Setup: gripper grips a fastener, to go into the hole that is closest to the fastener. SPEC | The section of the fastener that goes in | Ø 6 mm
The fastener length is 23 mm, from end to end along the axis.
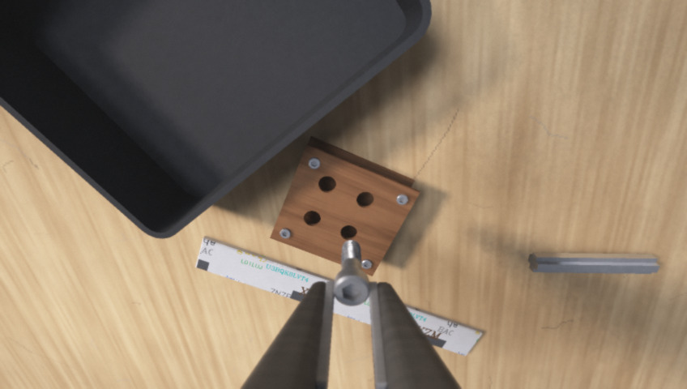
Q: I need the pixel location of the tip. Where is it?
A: (351, 247)

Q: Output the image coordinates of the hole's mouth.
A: (365, 199)

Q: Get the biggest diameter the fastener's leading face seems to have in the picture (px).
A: 18

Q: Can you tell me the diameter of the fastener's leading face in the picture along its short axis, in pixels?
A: 16

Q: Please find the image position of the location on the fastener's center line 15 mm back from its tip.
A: (351, 274)

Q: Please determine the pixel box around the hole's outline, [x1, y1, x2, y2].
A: [356, 191, 374, 207]

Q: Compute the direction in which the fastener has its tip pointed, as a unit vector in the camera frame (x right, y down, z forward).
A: [0.02, -0.34, 0.94]

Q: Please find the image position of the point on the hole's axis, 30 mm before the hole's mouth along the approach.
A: (368, 236)

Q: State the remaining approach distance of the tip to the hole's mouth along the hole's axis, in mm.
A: 36.3 mm

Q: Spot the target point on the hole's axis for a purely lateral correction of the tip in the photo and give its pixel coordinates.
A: (369, 247)

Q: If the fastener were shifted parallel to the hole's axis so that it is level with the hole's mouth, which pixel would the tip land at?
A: (351, 200)

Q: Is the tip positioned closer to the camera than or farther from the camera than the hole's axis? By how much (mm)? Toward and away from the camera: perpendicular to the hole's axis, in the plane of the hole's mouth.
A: 0.1 mm farther

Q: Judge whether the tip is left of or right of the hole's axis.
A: left

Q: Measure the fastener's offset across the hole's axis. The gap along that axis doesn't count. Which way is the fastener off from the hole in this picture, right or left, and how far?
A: Left, 5.7 mm

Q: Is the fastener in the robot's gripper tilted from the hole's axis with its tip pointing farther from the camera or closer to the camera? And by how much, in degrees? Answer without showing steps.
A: 3° farther

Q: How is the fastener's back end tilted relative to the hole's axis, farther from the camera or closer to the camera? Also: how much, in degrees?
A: 3° closer

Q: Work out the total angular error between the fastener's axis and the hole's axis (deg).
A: 4
